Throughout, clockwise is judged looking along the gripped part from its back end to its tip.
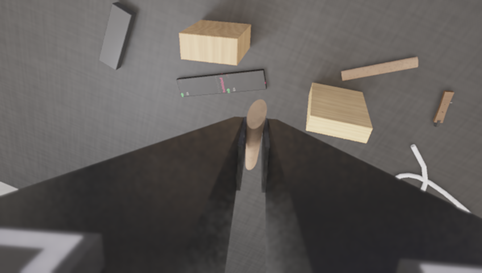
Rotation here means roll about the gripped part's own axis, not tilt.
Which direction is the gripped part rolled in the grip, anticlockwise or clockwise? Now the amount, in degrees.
15° clockwise
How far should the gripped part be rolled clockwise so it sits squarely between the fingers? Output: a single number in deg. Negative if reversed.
-15
